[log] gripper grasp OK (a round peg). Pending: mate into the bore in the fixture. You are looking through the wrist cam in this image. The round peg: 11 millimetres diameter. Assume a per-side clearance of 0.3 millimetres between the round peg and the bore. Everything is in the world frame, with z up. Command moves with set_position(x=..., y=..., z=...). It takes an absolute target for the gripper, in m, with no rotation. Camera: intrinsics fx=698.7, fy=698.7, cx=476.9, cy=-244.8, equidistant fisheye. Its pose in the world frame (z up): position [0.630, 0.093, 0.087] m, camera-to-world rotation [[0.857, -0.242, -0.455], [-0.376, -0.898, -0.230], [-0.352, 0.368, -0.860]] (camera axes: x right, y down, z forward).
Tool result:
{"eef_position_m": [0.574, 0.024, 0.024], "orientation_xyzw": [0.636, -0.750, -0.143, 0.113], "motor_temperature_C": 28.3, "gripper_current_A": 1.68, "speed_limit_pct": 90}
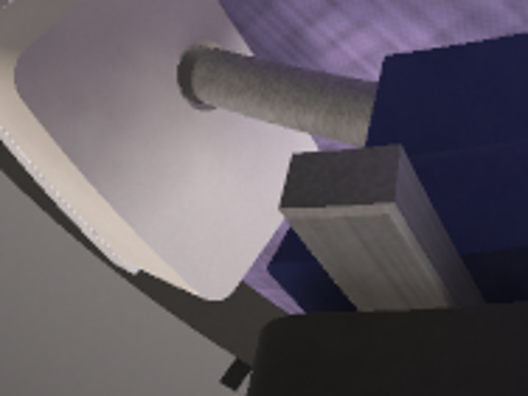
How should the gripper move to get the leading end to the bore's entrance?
set_position(x=0.572, y=0.024, z=0.024)
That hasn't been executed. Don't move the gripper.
set_position(x=0.574, y=0.024, z=0.024)
